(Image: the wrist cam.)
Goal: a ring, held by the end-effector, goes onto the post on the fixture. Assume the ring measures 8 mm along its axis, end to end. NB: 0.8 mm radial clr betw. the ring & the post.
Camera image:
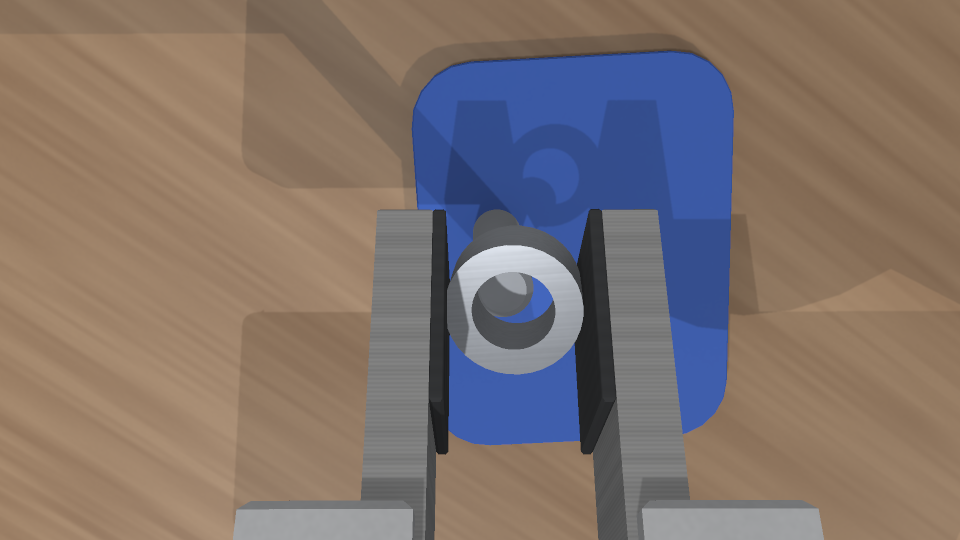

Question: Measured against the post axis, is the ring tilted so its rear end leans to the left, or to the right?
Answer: Left

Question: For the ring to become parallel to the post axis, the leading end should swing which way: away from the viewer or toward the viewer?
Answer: Away

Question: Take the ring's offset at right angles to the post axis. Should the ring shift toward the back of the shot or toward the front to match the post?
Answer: Toward the back

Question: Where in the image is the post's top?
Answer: (503, 290)

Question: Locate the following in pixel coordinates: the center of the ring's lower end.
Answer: (516, 287)

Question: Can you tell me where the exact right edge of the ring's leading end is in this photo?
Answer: (581, 280)

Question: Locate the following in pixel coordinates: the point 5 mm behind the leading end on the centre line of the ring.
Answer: (514, 301)

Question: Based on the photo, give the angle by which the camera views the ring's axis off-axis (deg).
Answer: 21°

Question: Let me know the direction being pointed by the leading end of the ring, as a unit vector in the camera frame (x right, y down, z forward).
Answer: [0.09, -0.34, 0.94]

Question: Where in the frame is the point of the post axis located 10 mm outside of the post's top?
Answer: (506, 313)

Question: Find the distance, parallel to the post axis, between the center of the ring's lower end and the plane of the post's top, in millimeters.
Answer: 7.5 mm

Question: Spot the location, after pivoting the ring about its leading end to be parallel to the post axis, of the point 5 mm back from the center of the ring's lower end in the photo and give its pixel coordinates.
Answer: (518, 298)

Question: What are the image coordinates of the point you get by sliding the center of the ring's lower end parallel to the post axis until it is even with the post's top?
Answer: (513, 271)
